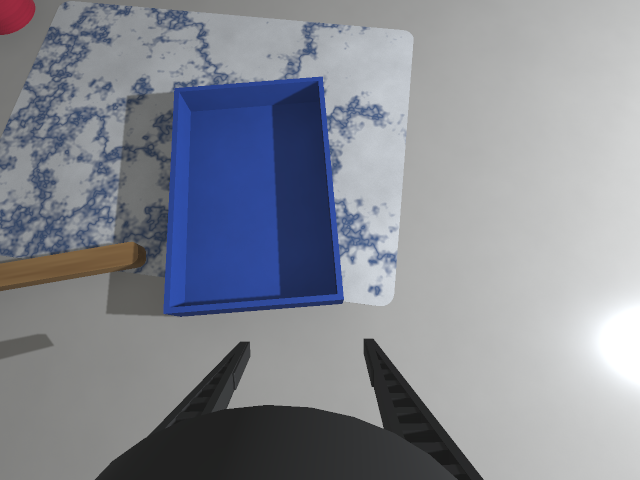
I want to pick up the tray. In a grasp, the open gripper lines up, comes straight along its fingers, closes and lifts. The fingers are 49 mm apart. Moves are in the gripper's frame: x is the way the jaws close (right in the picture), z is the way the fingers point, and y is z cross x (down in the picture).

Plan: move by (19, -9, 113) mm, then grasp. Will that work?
Yes.
